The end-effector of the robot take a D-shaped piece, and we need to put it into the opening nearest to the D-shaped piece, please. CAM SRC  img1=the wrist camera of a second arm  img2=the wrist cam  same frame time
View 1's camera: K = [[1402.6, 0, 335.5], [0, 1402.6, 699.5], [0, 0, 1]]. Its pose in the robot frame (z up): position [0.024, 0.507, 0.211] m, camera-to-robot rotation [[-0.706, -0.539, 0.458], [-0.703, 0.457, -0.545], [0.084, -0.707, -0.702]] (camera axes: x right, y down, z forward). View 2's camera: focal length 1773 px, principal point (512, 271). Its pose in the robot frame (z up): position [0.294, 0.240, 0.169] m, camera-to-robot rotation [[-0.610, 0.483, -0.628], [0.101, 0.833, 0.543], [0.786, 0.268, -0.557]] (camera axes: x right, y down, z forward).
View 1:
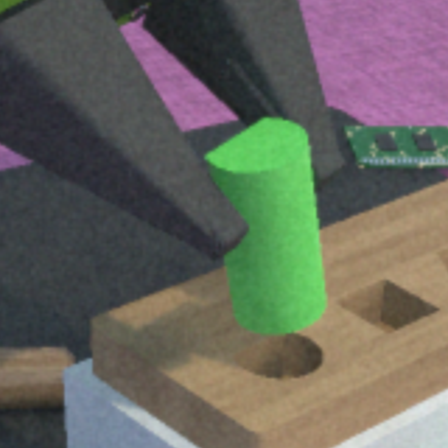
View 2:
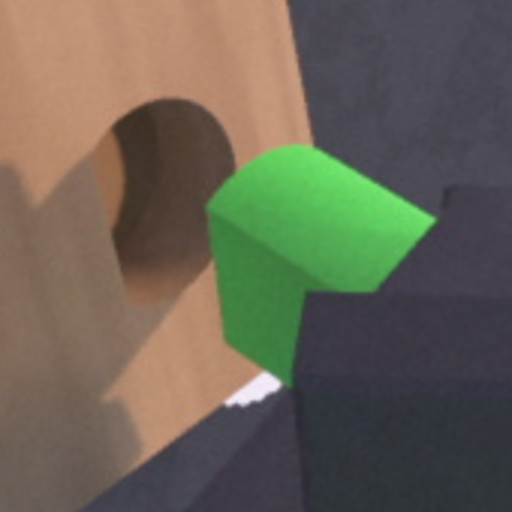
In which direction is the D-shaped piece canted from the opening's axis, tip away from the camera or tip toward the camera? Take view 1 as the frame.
away

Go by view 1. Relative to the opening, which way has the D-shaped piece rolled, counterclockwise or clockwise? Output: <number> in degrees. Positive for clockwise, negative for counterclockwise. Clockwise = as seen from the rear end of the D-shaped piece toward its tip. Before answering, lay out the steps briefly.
Across its tip, its midline runs from (247, 329) to (311, 283)
Matched to the opening, that would run from (245, 328) to (313, 284)
So it's rolled about 3° counterclockwise
Final answer: -3

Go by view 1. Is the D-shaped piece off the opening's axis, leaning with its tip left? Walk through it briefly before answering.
Tip at (279, 306)
30 mm back along its center line: (260, 171)
If it were straight, that would be at (288, 164)
The difference has a component of 27.6 px left
At about 5.26 px/mm, that's 27.6 / 5.26 = 5.2 mm
Its rear end leans asin(5.2 / 30) = 10° that way, so its tip points right
Final answer: no

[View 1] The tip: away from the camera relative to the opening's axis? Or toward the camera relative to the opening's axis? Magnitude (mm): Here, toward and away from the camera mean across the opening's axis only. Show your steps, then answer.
View 1: tip at (279, 306), opening at (277, 353)
View 2: tip at (262, 245), opening at (157, 203)
Let g be the gap along the axis, d the offset away from view 1's camera, and s the offset to the right in view 1
s ≈ -0.2 mm
In view 1 it looks 9.5 mm out along the axis: 0.86 g + 0.52 d = 9.5
In view 2 it looks 9.7 mm out along the axis: 0.7 g - 0.71 d + 0.03 s = 9.7
Solving: g = 12.1 mm, d = -1.7 mm
Final answer: toward, 1.7 mm

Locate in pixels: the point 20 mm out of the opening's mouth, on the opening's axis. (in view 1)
(283, 267)

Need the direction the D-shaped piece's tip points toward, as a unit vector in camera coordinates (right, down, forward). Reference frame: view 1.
[0.09, 0.64, 0.77]

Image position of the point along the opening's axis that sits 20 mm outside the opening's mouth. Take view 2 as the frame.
(317, 262)

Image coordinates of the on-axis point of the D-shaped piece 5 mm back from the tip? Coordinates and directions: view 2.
(302, 271)

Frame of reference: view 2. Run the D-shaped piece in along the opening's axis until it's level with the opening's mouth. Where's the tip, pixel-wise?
(168, 211)

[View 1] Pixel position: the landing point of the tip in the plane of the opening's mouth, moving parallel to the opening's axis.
(276, 357)

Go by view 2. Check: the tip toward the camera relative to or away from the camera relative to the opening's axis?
away
